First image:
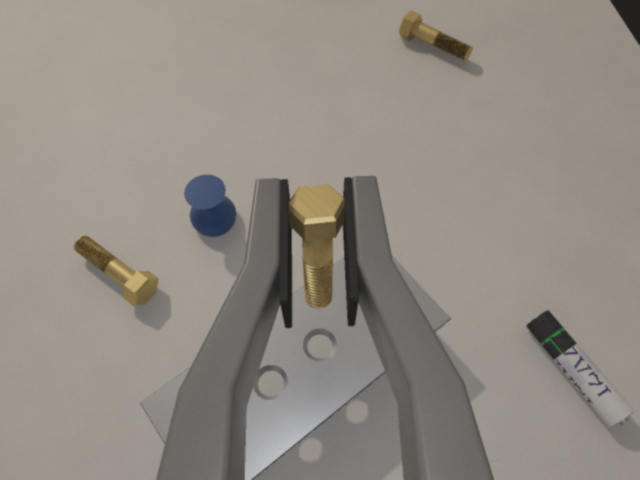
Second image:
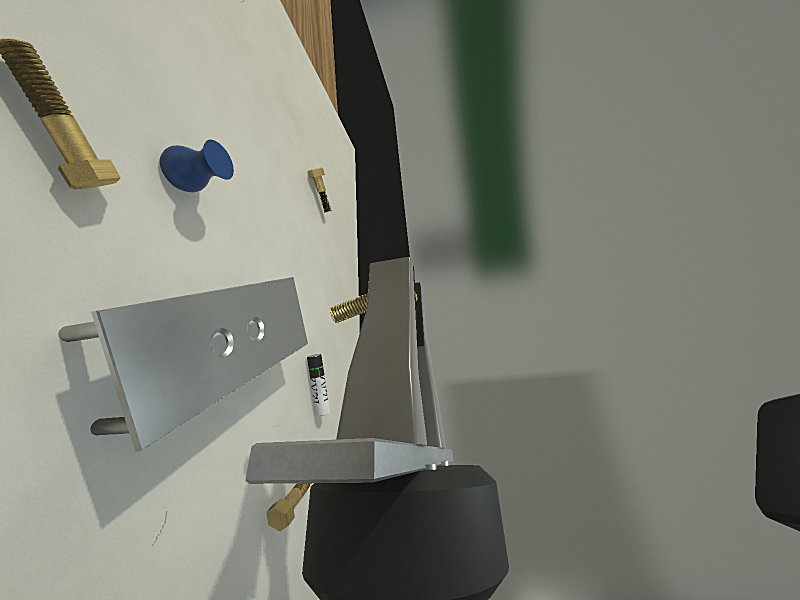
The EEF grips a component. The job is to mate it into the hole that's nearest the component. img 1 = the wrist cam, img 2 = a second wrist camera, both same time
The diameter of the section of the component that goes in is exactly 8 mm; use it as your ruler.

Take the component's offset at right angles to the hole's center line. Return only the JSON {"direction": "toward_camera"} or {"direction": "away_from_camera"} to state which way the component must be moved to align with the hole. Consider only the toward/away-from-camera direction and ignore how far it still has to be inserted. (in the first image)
{"direction": "toward_camera"}

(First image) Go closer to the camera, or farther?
Closer.

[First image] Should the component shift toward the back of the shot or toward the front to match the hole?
Toward the front

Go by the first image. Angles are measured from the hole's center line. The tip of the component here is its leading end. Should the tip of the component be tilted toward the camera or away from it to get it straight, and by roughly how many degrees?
Away from the camera, 15°

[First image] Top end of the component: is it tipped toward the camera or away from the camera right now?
away

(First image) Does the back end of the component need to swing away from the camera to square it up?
No
